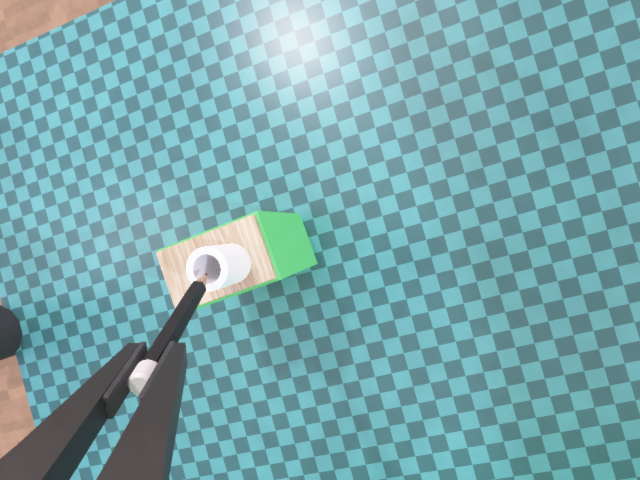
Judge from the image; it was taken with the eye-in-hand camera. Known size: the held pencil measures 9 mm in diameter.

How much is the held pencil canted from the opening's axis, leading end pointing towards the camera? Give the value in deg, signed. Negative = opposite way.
-9
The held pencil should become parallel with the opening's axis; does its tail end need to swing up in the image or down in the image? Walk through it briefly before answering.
Leading end at [206, 273]
50 mm back along its center line: [180, 317]
If it were straight, that would be at [153, 286]
The difference has a component of 35.9 px down in the image
At about 2.28 px/mm, that's 35.9 / 2.28 = 15.7 mm
Its tail end leans asin(15.7 / 50) = 18° that way, so its leading end points up in the image
=> up
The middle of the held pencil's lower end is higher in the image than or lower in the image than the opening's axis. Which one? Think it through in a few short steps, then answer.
Leading end at [206, 273], opening at [206, 269]
Gap along the axis ≈ 0.3 mm
Pushed straight in, it lands at [206, 273]
Its miss has a component of 4.3 px down in the image
Scale that way ≈ 1.82 px/mm
Offset = 4.3 / 1.82 = 2.4 mm
=> lower
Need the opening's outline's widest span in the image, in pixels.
30
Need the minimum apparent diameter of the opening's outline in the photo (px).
28
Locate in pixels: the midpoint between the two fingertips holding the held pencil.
[159, 350]
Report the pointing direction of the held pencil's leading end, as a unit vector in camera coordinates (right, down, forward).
[-0.02, -0.31, 0.95]
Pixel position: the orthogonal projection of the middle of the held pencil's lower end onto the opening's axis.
[206, 269]
